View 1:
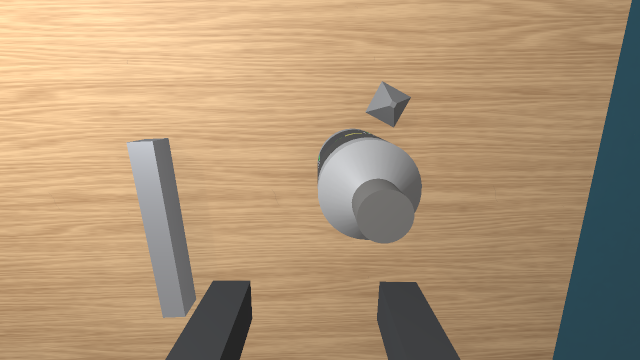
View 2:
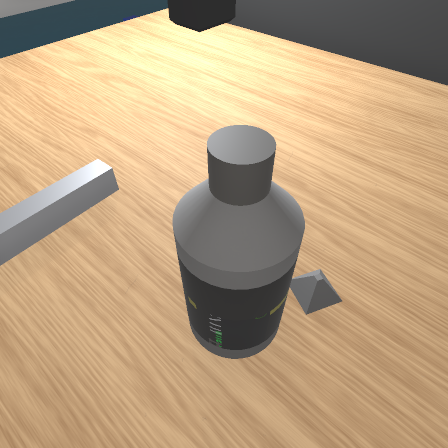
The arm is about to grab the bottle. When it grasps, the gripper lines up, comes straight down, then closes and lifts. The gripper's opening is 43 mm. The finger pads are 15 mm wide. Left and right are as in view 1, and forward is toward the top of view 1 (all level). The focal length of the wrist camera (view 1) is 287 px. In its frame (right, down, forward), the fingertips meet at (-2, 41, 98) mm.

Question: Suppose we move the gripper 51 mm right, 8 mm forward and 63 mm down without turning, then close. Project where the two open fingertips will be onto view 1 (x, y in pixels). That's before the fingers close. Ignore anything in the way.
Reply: (369, 212) and (446, 212)

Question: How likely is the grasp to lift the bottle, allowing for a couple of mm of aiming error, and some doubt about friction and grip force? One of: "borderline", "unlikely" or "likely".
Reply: unlikely
